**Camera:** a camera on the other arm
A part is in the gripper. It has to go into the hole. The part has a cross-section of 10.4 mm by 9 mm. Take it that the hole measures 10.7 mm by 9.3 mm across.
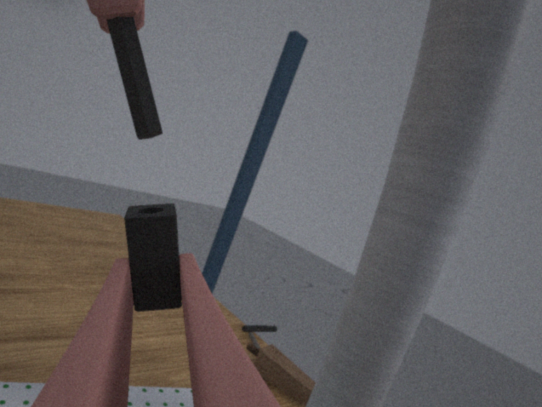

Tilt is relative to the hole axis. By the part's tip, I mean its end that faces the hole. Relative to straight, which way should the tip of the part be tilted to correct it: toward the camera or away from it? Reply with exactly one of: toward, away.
away

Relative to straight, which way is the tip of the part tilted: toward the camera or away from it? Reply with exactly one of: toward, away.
toward

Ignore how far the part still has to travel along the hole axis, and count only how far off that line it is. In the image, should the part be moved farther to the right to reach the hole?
No

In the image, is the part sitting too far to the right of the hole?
Yes

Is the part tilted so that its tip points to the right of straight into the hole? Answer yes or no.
yes

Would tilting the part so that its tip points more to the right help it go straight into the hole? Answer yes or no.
no

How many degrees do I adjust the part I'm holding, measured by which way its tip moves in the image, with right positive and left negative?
-10°
